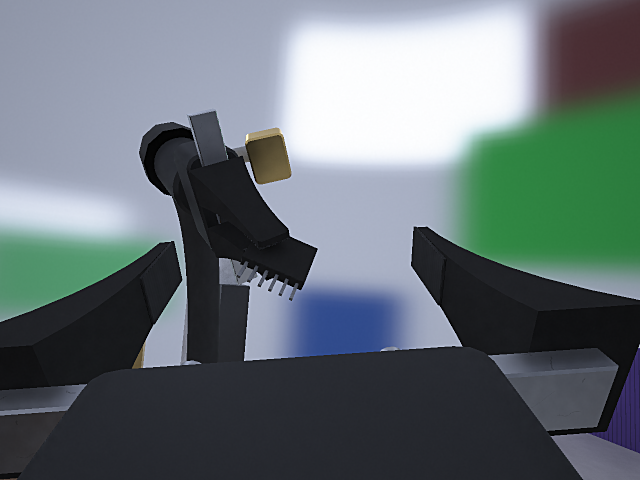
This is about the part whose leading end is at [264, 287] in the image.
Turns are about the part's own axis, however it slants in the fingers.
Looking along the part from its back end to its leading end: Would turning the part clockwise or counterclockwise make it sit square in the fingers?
clockwise

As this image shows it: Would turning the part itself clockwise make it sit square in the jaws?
no

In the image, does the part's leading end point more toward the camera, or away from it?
toward
